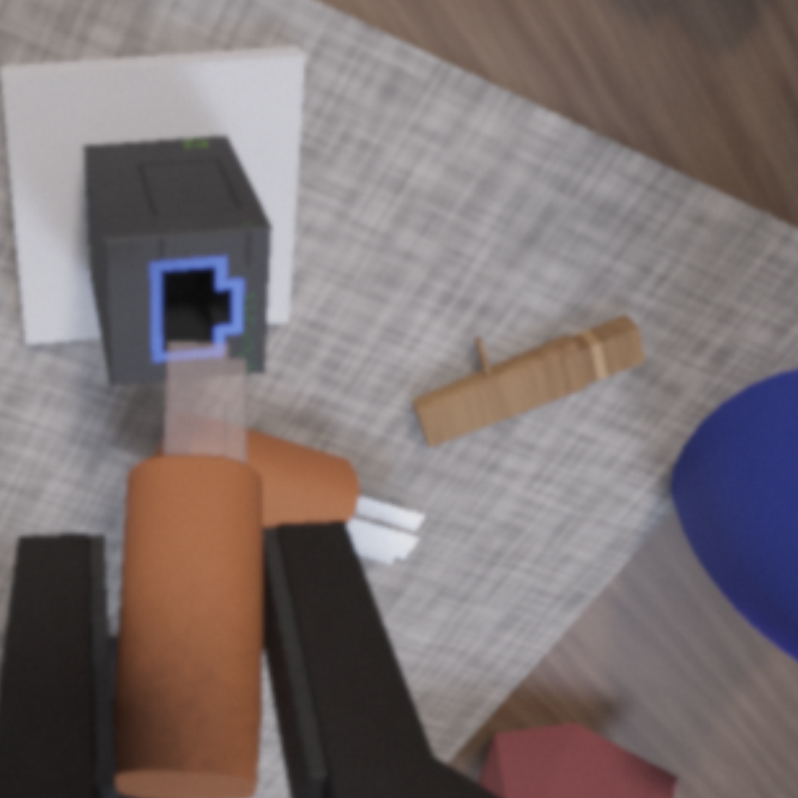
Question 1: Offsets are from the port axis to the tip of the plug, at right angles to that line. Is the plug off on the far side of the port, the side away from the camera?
No
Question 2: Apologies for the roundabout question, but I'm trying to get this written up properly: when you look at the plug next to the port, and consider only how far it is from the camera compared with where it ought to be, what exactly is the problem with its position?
It's too close to the camera
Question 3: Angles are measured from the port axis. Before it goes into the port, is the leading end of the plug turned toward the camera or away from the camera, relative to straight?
toward
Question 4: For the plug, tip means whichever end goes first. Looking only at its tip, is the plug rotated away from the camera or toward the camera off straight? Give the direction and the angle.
Toward the camera, 25.0°
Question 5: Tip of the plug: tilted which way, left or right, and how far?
16.2° to the right
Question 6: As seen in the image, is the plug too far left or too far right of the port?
Too far left
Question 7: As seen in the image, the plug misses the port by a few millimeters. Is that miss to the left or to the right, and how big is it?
To the left, 1 mm
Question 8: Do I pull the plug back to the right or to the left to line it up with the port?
right
